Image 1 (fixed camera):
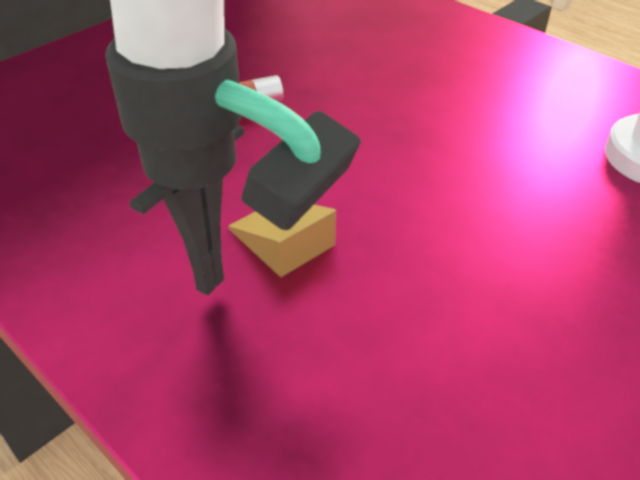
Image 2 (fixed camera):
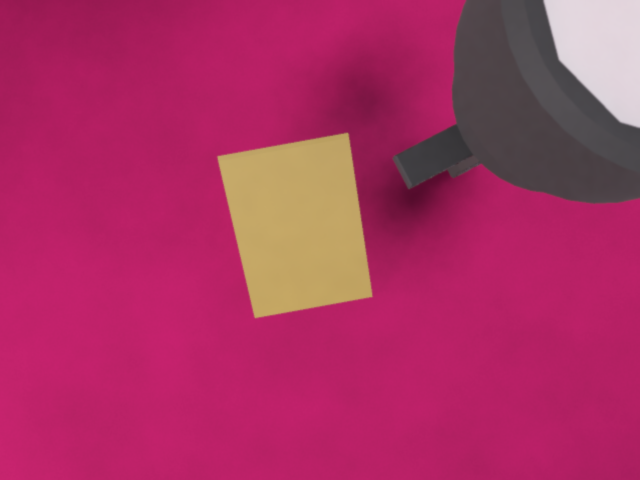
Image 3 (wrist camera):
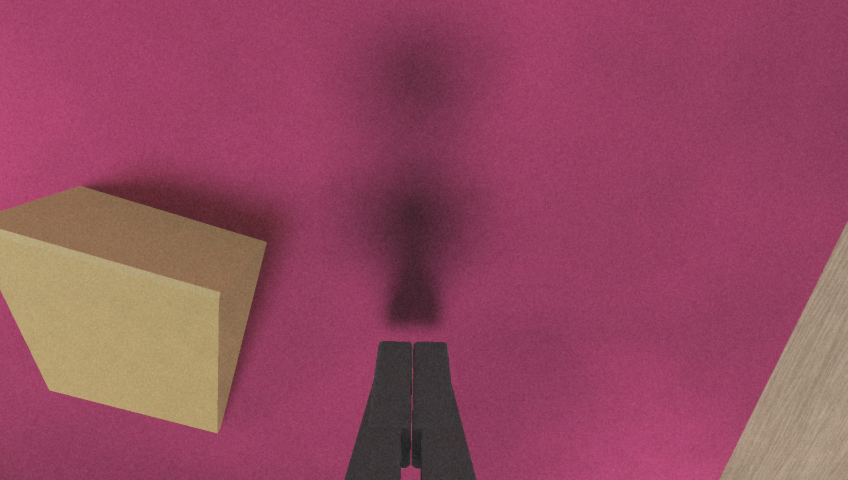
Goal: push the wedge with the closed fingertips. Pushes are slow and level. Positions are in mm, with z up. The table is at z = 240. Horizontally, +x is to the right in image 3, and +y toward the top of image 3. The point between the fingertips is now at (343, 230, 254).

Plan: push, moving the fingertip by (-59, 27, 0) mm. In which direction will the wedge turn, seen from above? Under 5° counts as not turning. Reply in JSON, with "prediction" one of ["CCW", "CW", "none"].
{"prediction": "CCW"}
